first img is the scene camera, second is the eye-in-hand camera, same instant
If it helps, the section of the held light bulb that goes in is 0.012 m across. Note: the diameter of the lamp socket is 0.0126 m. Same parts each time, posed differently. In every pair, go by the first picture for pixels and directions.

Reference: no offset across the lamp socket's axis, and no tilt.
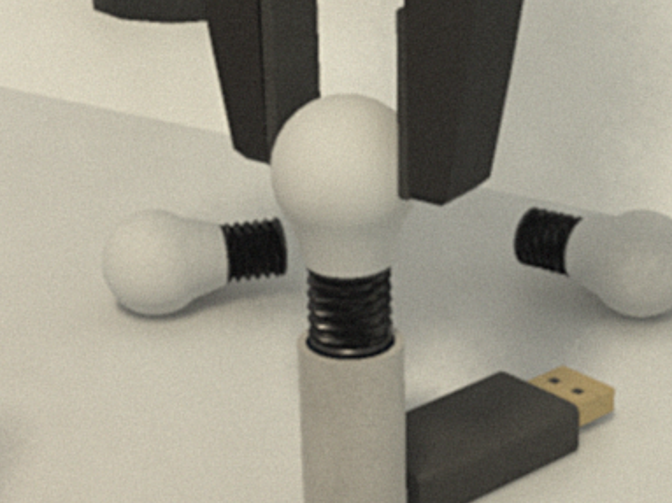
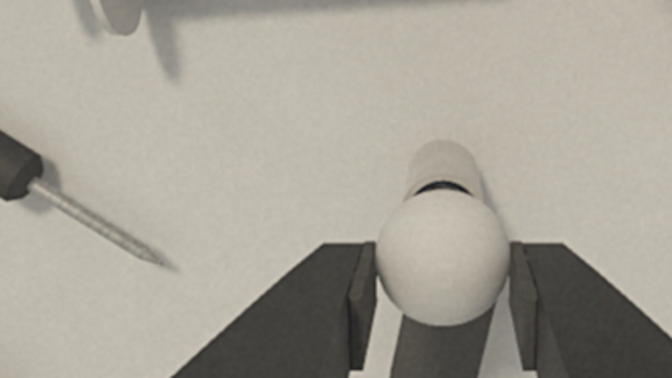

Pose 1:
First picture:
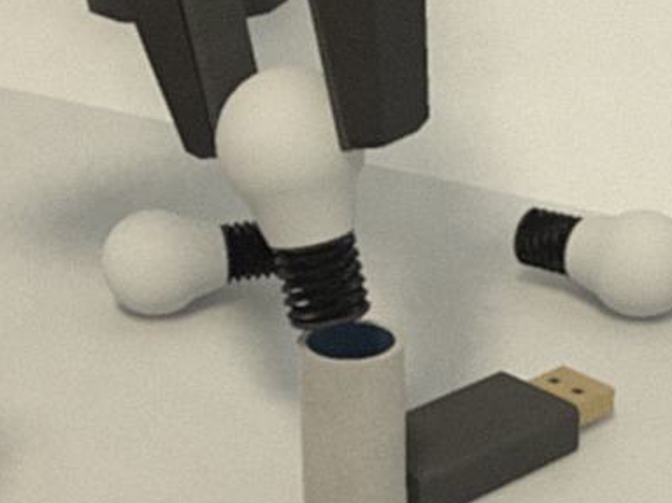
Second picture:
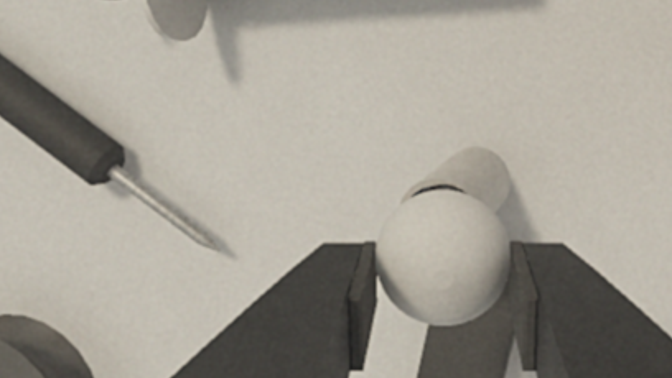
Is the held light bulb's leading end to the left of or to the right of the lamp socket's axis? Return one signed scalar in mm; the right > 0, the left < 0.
-2.7
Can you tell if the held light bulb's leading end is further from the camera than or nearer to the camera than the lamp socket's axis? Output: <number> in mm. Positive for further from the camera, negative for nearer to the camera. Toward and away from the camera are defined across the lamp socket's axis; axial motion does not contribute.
-0.2
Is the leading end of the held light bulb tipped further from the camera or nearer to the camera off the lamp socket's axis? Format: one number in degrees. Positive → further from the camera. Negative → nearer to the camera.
-9
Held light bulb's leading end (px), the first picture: [330, 317]
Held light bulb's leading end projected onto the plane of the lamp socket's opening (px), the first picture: [331, 341]

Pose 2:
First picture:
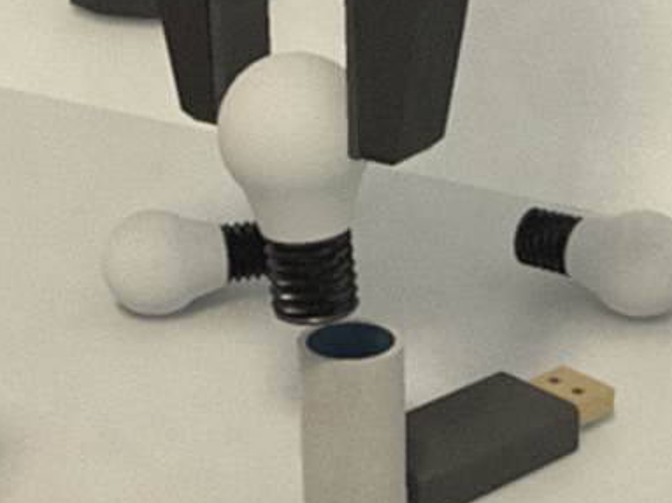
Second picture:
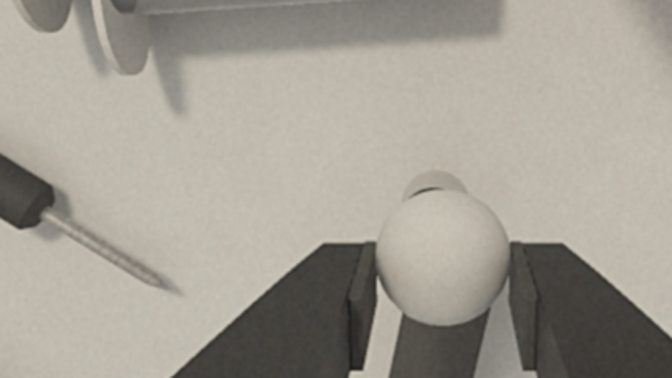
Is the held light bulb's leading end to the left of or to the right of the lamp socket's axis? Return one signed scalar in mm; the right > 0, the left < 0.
-4.6
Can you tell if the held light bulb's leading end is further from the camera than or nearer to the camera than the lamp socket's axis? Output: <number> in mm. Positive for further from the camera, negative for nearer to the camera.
-6.0
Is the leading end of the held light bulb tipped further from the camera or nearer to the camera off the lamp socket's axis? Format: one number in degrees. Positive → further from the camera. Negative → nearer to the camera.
-1
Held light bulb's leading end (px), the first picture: [316, 309]
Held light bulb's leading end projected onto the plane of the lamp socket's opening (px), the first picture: [317, 360]

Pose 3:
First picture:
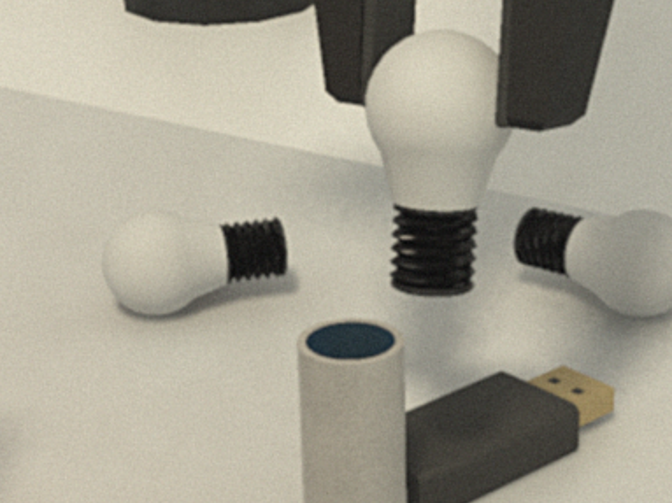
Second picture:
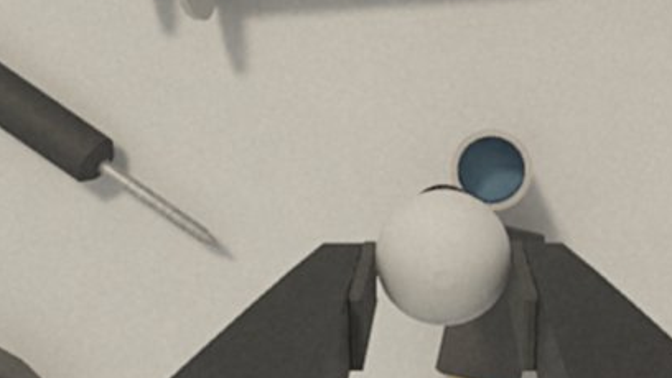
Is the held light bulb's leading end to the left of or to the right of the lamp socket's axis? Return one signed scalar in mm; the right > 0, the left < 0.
11.3
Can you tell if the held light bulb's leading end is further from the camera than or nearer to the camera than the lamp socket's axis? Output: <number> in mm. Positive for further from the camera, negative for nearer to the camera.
1.3
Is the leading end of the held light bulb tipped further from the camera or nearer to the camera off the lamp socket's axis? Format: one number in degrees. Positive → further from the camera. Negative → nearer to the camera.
-9
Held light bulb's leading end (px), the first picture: [431, 287]
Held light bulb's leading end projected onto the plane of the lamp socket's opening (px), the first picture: [431, 335]
